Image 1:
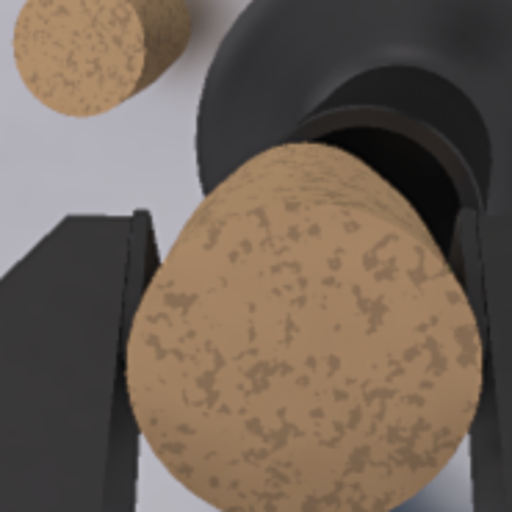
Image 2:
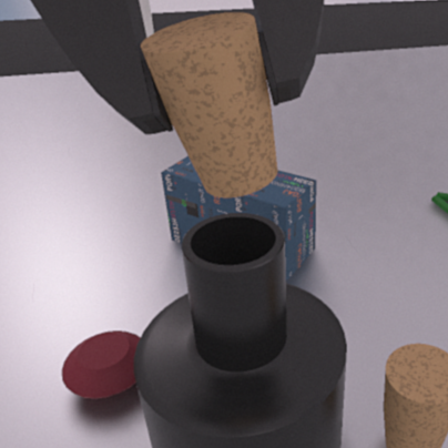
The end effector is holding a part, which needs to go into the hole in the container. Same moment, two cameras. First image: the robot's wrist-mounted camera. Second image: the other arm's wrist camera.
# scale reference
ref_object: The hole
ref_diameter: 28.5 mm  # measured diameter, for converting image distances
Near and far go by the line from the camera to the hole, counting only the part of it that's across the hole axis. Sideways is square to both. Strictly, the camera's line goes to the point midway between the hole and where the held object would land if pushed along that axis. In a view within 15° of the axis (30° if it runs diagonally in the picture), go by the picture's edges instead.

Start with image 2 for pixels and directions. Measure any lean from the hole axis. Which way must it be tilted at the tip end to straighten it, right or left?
left
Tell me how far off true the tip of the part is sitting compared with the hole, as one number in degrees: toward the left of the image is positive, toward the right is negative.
-11°
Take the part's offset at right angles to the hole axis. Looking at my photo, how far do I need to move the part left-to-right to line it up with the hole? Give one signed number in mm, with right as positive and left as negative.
-3.9 mm
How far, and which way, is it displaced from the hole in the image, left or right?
3.9 mm right
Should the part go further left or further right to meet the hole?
left
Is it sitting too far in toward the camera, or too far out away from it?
Too far in toward the camera
